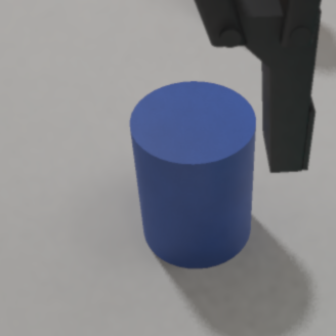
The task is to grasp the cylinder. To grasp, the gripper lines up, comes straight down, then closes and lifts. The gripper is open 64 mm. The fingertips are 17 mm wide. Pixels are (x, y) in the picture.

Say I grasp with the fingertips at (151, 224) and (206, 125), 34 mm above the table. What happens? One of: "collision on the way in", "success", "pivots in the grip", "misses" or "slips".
success
